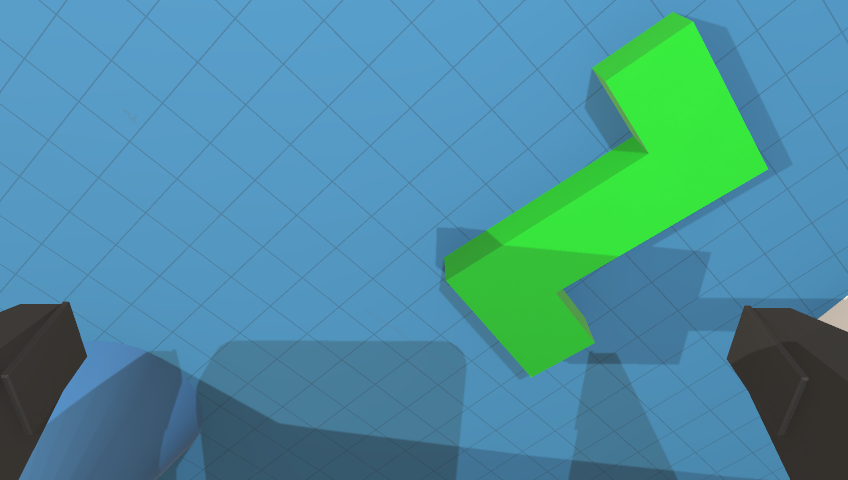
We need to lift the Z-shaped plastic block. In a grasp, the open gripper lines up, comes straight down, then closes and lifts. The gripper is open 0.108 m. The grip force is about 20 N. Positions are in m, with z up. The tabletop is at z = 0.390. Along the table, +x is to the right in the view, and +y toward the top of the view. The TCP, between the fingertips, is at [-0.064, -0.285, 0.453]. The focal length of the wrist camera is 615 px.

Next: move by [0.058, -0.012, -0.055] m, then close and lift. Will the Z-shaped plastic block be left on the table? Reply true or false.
false

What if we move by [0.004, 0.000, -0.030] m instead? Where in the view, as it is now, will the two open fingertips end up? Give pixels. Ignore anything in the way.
[164, 239] and [687, 243]

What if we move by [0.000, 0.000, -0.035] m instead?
[157, 226] and [660, 230]

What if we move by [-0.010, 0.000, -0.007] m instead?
[42, 304] and [662, 308]

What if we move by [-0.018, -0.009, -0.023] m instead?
[57, 295] and [586, 298]

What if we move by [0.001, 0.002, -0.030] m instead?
[150, 232] and [675, 236]
